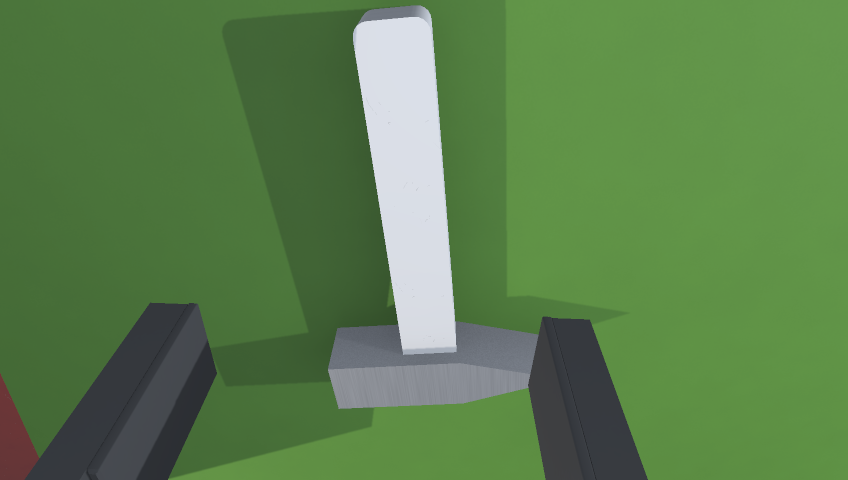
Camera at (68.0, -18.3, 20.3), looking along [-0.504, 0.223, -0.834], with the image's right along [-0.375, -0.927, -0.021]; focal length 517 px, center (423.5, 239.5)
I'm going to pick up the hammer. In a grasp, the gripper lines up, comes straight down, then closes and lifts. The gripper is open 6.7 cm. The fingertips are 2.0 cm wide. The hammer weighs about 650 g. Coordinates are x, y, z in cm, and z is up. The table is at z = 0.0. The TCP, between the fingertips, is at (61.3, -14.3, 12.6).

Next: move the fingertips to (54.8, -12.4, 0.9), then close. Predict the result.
It swings in the fingers, since they grip too far from its center of mass.
